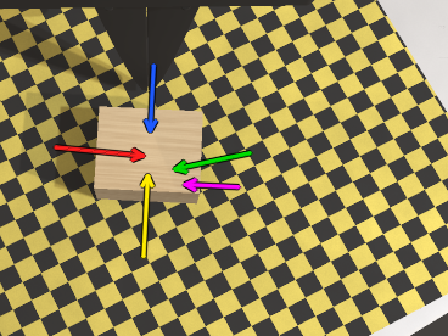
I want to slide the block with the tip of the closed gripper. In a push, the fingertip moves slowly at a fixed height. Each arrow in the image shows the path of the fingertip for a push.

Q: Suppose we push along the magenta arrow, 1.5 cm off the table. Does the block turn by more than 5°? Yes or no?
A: Yes
